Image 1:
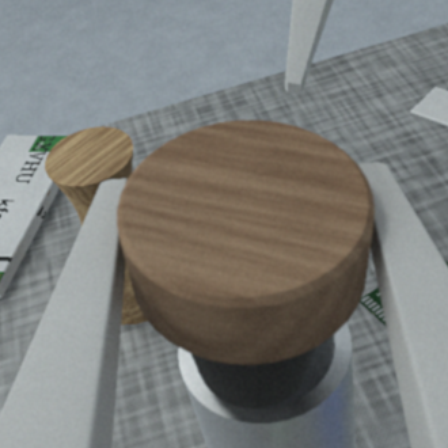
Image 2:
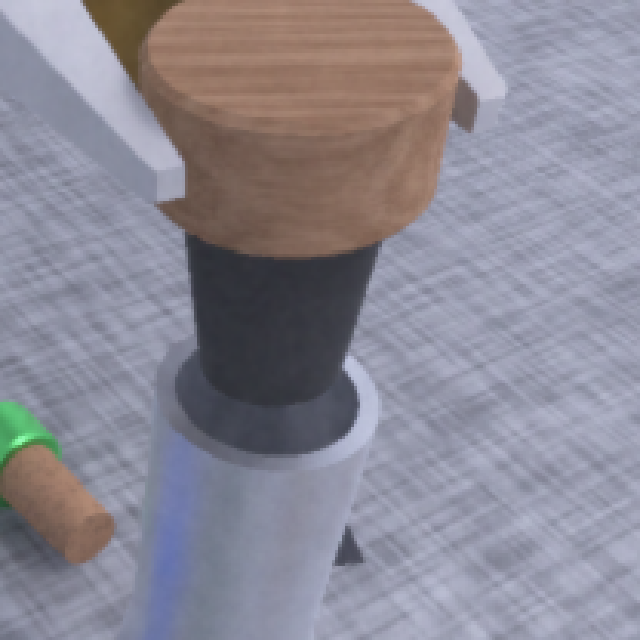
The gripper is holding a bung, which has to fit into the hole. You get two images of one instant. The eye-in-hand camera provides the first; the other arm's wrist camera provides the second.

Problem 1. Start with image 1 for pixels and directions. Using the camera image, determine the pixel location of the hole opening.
(263, 344)
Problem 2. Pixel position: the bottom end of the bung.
(253, 356)
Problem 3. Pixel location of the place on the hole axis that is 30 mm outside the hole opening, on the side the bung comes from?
(244, 244)
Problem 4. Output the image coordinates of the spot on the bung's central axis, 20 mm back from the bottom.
(249, 295)
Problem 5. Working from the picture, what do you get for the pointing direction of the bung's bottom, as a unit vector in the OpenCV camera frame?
[0.08, 0.69, 0.72]
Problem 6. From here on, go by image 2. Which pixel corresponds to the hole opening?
(267, 392)
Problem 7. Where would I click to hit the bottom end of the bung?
(270, 359)
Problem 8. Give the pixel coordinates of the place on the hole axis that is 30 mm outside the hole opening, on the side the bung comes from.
(306, 203)
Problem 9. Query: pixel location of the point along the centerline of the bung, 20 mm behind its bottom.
(282, 236)
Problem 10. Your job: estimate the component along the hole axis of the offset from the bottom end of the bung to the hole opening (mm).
2.4 mm
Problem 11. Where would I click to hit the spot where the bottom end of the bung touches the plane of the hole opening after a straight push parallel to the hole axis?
(268, 372)
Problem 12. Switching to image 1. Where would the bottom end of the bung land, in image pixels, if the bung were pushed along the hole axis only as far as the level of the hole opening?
(254, 363)
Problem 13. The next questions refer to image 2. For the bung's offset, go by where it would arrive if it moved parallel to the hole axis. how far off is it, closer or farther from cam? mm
farther, 4.7 mm
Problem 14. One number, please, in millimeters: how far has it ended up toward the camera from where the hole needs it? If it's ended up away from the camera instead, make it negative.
-4.7 mm
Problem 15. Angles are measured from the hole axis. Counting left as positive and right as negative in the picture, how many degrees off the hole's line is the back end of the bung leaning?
5°
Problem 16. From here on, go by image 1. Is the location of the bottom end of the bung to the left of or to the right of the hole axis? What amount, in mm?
Left, 2.4 mm
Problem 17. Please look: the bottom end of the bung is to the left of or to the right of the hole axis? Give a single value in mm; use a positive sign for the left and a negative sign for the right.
2.4
